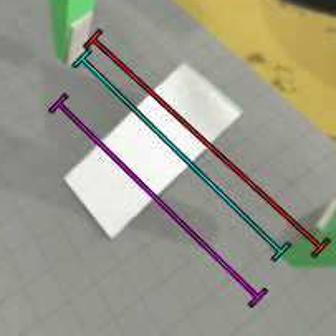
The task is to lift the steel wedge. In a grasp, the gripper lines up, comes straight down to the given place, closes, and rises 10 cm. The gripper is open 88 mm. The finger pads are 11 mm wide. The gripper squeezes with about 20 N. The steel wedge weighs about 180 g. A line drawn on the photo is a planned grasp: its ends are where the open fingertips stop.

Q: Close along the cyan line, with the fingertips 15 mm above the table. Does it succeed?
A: Yes.
